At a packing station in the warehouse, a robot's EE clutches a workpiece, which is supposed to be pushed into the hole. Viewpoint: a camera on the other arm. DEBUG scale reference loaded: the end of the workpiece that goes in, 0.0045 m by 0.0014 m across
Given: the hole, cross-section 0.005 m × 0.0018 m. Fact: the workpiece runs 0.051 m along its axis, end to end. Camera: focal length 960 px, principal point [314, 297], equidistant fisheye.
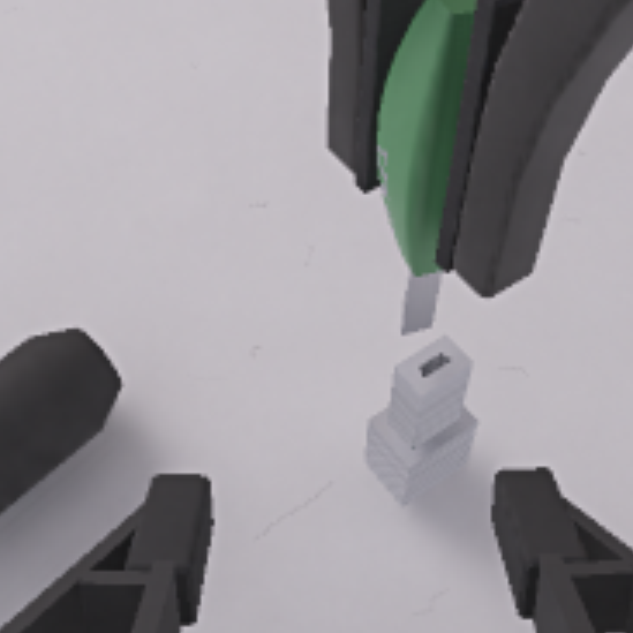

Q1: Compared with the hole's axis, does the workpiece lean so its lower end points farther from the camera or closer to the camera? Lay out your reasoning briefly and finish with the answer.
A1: Lower end at [414, 328]
30 mm back along its center line: [441, 159]
If it were straight, that would be at [436, 164]
The difference has a component of 6.4 px farther from the camera
At about 6.45 px/mm, that's 6.4 / 6.45 = 1.0 mm
Its top leans asin(1.0 / 30) = 2° that way, so its lower end points closer to the camera
Final answer: Closer
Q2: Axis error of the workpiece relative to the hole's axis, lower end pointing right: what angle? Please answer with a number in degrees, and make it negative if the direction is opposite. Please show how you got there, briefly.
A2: Lower end at [414, 328]
30 mm back along its center line: [441, 159]
If it were straight, that would be at [436, 164]
The difference has a component of 4.3 px right
At about 9.29 px/mm, that's 4.3 / 9.29 = 0.5 mm
Its top leans asin(0.5 / 30) = 1° that way, so its lower end points left
Final answer: -1
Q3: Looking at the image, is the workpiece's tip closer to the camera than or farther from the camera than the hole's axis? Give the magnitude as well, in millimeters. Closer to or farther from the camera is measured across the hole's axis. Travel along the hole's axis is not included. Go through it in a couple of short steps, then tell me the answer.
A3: Lower end at [414, 328], hole at [434, 364]
Gap along the axis ≈ 3.6 mm
Pushed straight in, it lands at [412, 343]
Its miss has a component of 17.3 px farther from the camera
Scale that way ≈ 6.19 px/mm
Offset = 17.3 / 6.19 = 2.8 mm
Final answer: 2.8 mm farther
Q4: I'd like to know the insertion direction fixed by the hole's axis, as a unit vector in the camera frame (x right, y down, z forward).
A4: [0.00, 0.61, 0.80]
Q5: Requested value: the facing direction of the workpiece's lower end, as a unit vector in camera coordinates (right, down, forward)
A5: [-0.02, 0.63, 0.78]
